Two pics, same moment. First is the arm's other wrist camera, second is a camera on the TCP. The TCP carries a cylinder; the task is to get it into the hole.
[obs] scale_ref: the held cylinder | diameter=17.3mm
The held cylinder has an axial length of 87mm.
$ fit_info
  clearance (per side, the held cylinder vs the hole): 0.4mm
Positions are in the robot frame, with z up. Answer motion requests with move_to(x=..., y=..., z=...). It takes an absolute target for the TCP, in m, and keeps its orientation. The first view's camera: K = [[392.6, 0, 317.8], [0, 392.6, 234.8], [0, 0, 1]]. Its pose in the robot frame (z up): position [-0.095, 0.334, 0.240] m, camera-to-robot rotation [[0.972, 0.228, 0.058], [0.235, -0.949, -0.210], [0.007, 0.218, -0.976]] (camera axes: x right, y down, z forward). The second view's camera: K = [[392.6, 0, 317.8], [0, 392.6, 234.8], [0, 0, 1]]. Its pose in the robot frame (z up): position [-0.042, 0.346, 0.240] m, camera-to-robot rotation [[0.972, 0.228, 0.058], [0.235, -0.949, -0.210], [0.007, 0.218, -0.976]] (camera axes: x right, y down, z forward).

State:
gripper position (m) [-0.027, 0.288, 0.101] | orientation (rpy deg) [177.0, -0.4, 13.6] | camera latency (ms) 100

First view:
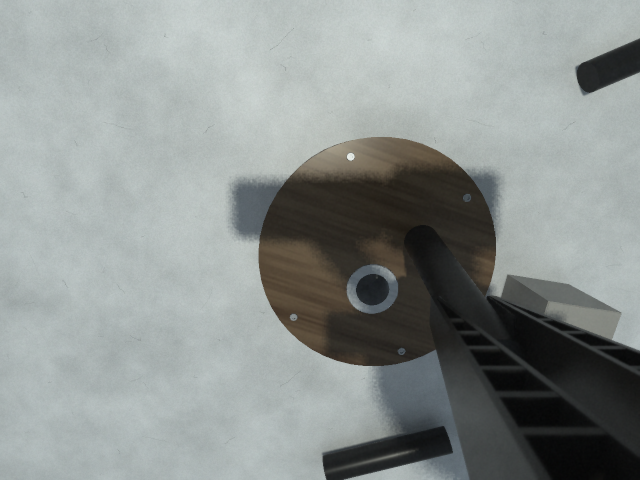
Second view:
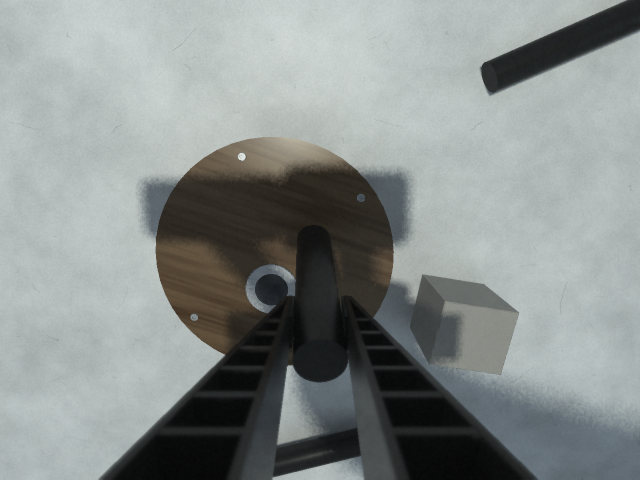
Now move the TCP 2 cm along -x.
move_to(x=-0.047, y=0.288, z=0.101)

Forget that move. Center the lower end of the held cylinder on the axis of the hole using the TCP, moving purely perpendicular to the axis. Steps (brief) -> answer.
Now at [-0.027, 0.288, 0.101]
Move by [-0.015, -0.033, 0.000]
x: -0.027 - 0.015 = -0.042
y: 0.288 - 0.033 = 0.255
z: 0.101 + 0.000 = 0.101
Answer: move_to(x=-0.042, y=0.255, z=0.101)
